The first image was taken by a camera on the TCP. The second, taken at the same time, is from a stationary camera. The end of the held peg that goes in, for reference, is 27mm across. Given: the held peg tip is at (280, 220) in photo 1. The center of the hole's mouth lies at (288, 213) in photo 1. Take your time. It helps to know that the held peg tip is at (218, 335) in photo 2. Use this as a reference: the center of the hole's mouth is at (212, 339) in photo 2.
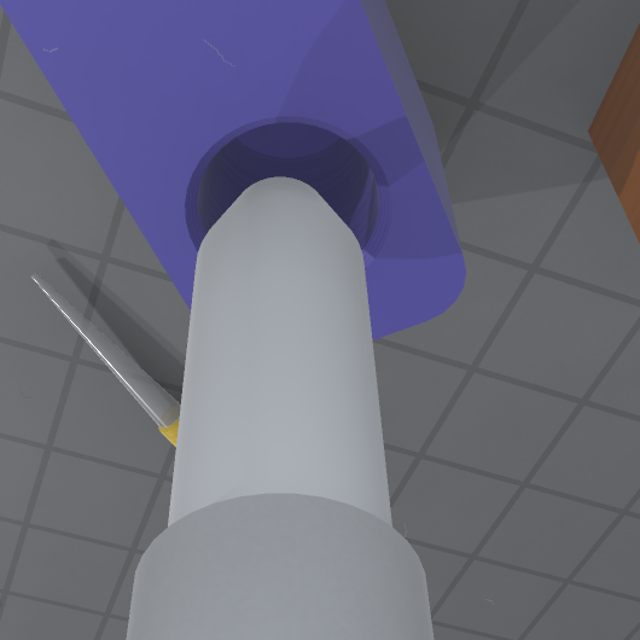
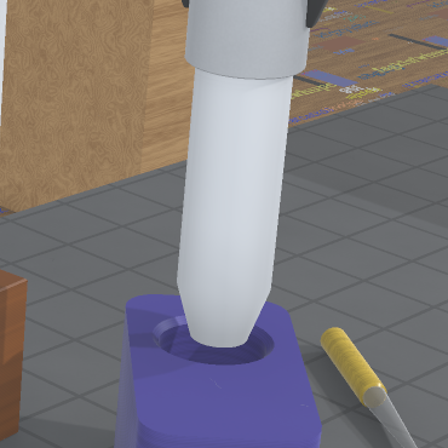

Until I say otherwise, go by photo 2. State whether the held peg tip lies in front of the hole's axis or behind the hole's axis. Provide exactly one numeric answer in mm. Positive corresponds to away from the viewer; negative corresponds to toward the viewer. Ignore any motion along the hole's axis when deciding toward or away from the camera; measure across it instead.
0.3

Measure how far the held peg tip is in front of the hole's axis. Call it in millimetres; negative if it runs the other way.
-0.3

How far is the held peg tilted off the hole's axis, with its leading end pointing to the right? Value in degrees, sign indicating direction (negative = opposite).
0.2

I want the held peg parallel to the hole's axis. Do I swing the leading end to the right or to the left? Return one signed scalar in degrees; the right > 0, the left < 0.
-0.2

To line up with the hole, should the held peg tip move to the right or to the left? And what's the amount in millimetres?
1.6 mm left

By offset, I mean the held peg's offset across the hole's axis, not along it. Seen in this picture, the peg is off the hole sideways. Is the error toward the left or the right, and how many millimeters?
Toward the right, 1.6 mm
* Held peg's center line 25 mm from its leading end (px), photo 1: (280, 304)
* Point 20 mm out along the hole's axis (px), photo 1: (288, 278)
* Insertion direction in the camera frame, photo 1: [0.00, -0.66, 0.75]
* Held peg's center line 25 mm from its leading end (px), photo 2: (226, 255)
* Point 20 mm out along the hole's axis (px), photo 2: (219, 275)
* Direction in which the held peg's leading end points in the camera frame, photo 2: [-0.04, 0.92, 0.38]
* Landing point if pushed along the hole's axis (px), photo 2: (218, 339)
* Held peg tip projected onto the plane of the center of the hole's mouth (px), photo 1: (280, 217)
